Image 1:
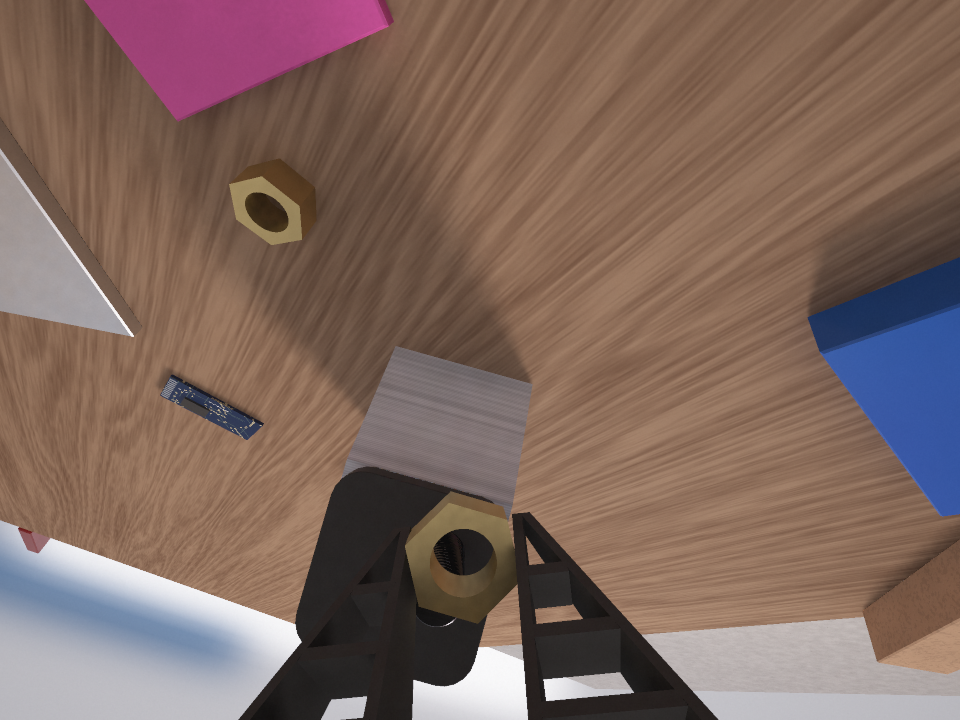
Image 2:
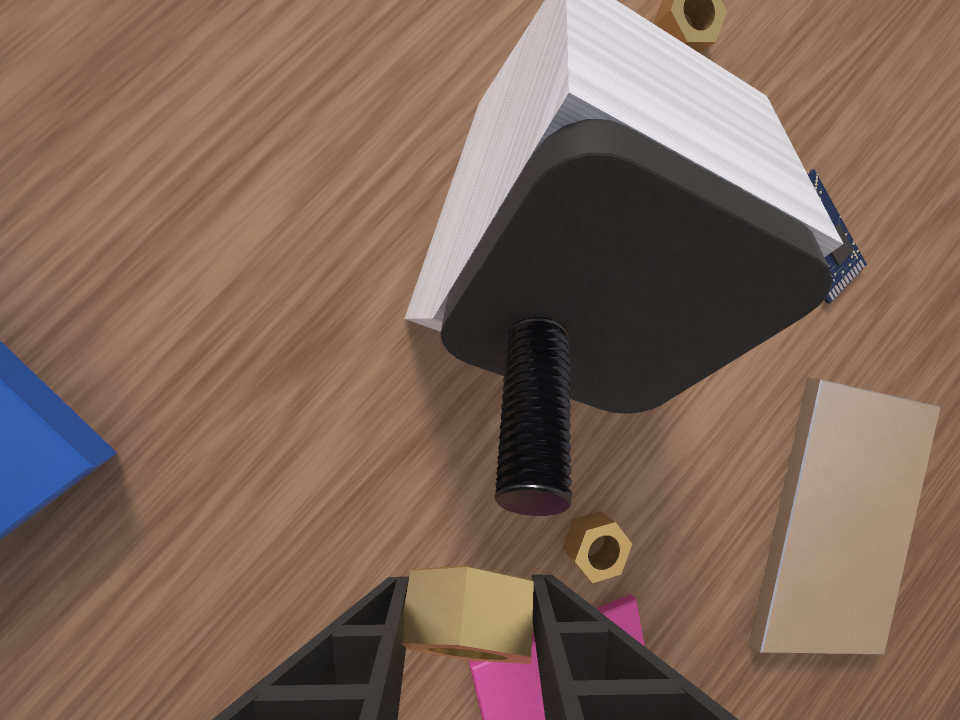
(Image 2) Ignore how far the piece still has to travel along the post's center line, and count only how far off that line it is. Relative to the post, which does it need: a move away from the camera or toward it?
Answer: toward
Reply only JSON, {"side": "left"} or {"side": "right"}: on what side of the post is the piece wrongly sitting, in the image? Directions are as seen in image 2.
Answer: {"side": "left"}
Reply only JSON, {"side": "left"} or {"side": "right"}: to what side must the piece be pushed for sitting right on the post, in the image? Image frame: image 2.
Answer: {"side": "right"}
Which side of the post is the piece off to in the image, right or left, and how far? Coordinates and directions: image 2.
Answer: Left, 8 mm
